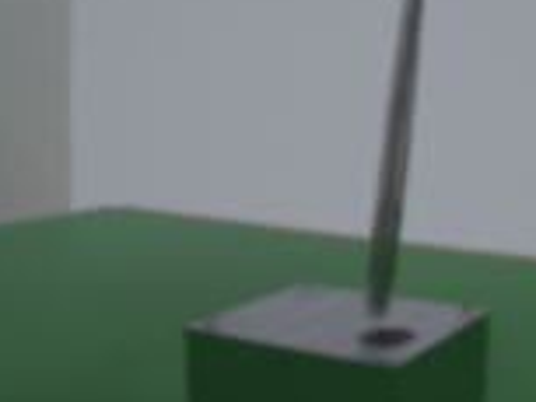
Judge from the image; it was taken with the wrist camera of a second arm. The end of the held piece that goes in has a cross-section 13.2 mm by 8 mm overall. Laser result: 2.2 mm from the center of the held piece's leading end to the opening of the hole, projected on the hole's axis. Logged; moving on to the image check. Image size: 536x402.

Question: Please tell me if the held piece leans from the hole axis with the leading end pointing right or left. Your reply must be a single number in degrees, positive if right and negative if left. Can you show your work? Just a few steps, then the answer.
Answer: Leading end at [376, 315]
50 mm back along its center line: [395, 147]
If it were straight, that would be at [378, 146]
The difference has a component of 17.3 px right
At about 3.47 px/mm, that's 17.3 / 3.47 = 5.0 mm
Its top leans asin(5.0 / 50) = 6° that way, so its leading end points left
=> -6
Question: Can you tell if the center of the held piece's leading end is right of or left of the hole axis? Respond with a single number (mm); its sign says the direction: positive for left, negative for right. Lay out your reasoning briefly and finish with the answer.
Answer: Leading end at [376, 315], hole at [387, 337]
Gap along the axis ≈ 2.2 mm
Pushed straight in, it lands at [375, 322]
Its miss has a component of 11.7 px left
Scale that way ≈ 3.47 px/mm
Offset = 11.7 / 3.47 = 3.4 mm
=> 3.4
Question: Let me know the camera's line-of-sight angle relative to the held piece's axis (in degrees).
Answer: 78°
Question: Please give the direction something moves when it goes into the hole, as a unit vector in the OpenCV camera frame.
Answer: [-0.02, 1.00, 0.09]
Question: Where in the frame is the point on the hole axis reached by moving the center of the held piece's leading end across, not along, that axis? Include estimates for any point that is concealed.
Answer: [387, 329]
